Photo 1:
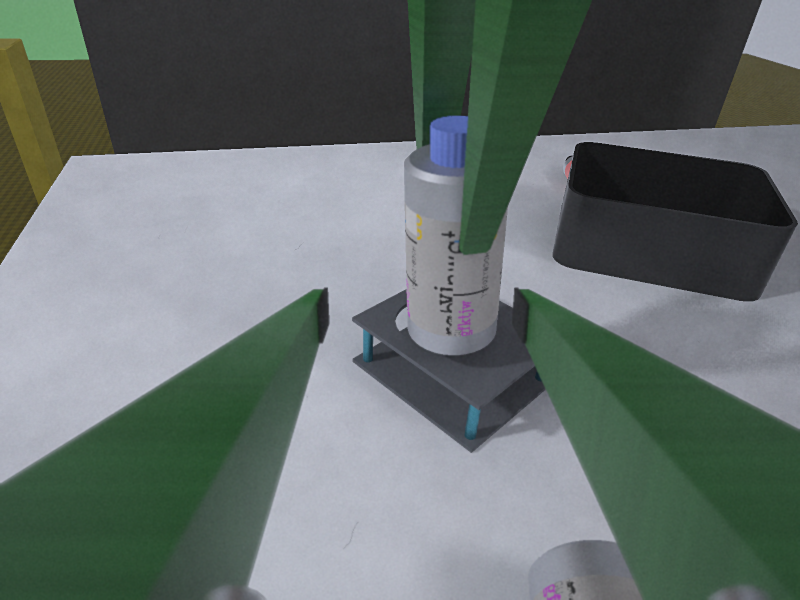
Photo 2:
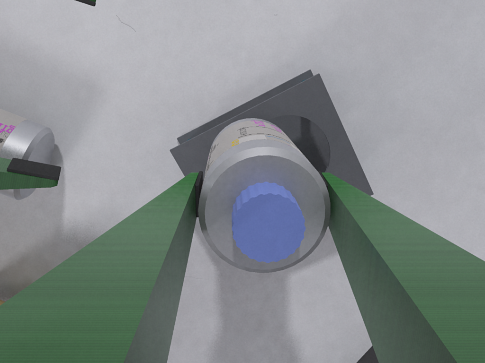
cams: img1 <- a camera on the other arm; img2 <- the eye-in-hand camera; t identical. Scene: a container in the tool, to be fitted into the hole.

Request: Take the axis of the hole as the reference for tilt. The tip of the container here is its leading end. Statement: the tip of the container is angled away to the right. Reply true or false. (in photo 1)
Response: true
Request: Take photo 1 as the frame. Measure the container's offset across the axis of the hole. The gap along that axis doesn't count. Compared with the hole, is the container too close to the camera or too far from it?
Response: Too close
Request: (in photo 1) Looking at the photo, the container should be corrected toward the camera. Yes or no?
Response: No
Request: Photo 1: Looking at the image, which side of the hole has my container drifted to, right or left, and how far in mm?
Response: Right, 6.8 mm
